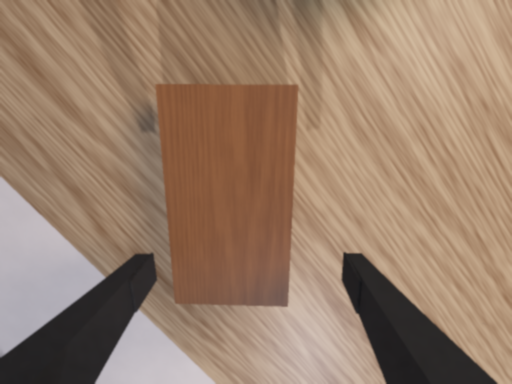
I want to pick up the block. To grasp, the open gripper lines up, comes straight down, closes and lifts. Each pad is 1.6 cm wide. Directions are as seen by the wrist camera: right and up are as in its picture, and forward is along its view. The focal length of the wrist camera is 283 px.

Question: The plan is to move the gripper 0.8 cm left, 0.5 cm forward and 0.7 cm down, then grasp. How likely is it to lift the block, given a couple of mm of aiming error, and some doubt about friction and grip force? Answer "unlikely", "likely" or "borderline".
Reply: unlikely
